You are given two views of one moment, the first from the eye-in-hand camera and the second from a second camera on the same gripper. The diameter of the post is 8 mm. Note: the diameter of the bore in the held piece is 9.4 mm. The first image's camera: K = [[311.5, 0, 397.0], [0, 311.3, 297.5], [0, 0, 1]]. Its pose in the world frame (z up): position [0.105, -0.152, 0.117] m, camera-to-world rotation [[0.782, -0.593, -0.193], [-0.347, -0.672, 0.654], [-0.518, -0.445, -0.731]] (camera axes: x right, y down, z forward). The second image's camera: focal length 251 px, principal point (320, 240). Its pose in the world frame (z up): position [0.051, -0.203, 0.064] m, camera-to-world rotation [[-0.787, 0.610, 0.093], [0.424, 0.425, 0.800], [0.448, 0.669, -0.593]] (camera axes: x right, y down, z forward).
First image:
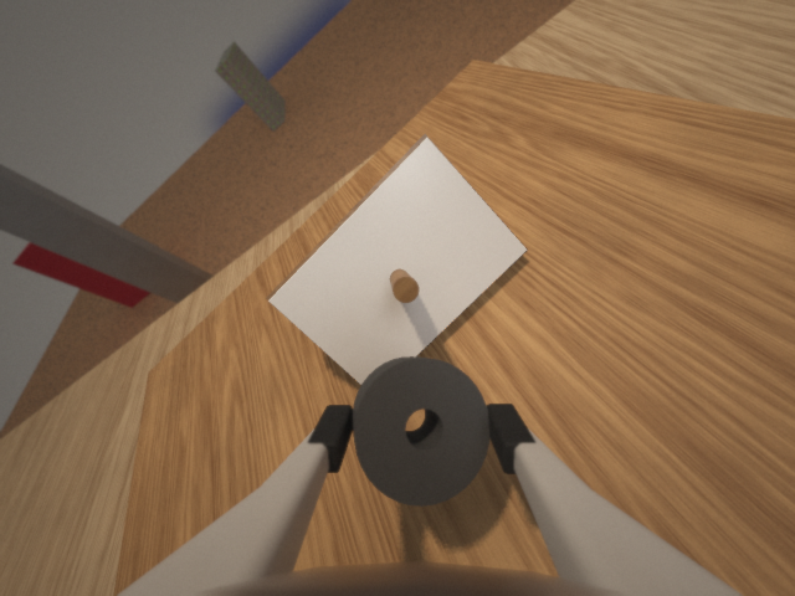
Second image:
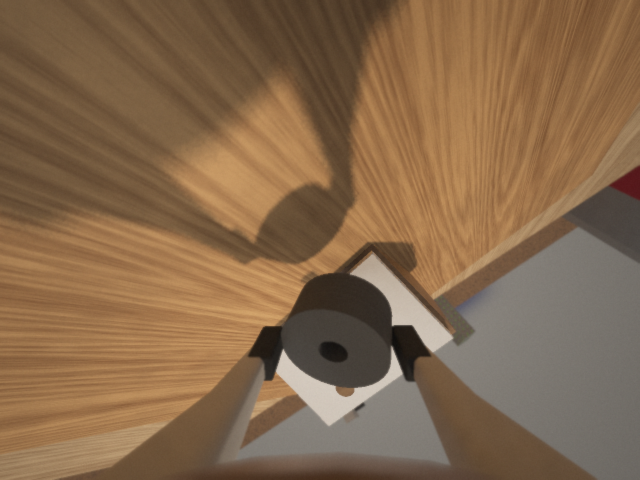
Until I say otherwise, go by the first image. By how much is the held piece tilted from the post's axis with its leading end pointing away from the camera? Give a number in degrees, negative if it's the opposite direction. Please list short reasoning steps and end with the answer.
Leading end at (409, 414)
10 mm back along its center line: (417, 421)
If it were straight, that would be at (413, 434)
The difference has a component of 9.6 px closer to the camera
At about 3.39 px/mm, that's 9.6 / 3.39 = 2.8 mm
Its tail end leans asin(2.8 / 10) = 16° that way, so its leading end points farther from the camera
Answer: 16
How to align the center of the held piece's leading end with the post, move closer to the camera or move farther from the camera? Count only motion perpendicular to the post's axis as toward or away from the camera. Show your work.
The first image: leading end at (409, 414), post at (406, 289)
The second image: leading end at (343, 310), post at (345, 388)
Let g be the gap along the axis, d the offset away from the first image's camera, and s the offset to the right in the first image
s ≈ -8.3 mm
In the first image it looks 32.9 mm out along the axis: 0.16 g + 0.95 d + 0.27 s = 32.9
In the second image it looks -24.3 mm out along the axis: 0.65 g - 0.73 d + 0.23 s = -24.3
Solving: g = 6.0 mm, d = 36.0 mm
Answer: closer
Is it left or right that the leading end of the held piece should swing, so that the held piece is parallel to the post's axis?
right
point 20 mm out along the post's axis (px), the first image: (412, 301)
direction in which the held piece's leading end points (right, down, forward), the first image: [-0.16, 0.16, 0.97]
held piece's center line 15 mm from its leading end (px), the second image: (334, 344)
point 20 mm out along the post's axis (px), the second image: (341, 432)
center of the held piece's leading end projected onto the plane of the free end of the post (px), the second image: (344, 304)
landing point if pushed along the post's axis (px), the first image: (408, 404)
